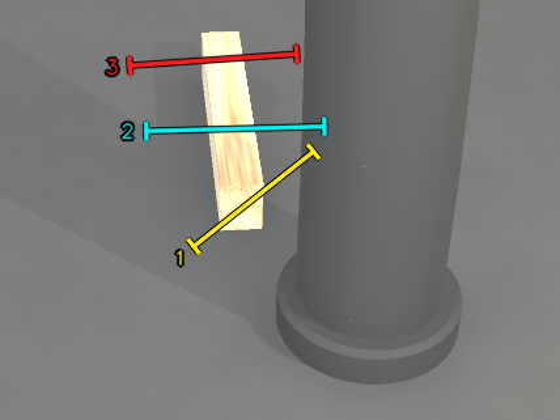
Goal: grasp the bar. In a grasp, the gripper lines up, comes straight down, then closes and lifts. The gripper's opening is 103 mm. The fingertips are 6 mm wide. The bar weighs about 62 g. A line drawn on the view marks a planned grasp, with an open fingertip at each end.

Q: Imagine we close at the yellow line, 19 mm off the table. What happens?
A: It slips out as the fingers close.
